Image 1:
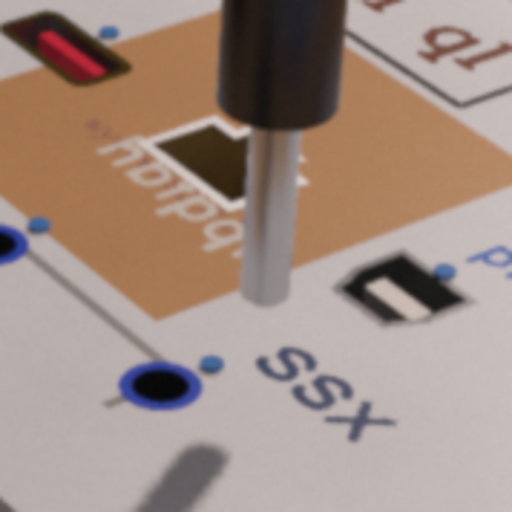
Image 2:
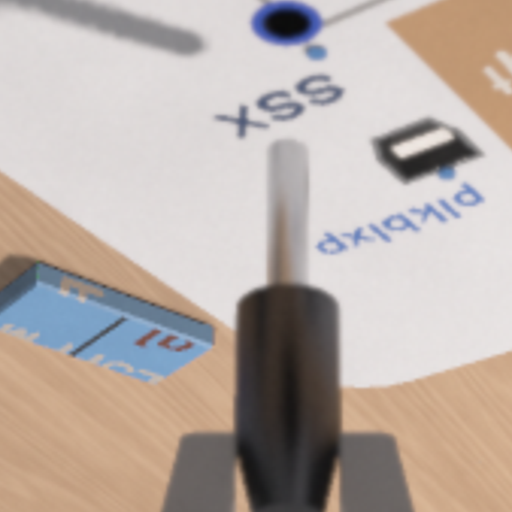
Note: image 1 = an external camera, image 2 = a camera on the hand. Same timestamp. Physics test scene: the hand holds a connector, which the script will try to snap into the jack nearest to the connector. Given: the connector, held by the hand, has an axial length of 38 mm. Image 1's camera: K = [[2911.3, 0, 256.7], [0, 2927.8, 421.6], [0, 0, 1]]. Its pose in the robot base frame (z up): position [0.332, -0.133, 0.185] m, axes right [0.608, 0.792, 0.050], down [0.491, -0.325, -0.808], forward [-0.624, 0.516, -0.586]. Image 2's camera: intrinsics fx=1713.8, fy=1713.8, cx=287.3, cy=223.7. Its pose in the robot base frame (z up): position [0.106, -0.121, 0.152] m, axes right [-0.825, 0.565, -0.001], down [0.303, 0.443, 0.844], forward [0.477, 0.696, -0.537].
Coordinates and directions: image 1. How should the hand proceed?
Move the connector 8 mm left and 1 mm closer to the camera. Then guide it straight in.
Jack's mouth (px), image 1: [160, 386]
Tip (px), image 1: [264, 298]
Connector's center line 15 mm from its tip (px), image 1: [275, 134]
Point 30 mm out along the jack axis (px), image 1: [172, 58]
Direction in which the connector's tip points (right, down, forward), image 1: [-0.06, 0.81, 0.59]
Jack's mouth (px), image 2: [286, 23]
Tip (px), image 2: [287, 145]
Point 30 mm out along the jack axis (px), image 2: [286, 297]
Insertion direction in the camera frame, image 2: [0.00, -0.84, 0.54]
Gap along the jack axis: 9 mm
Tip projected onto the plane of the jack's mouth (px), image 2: [287, 74]
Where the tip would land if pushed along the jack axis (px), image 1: [258, 386]
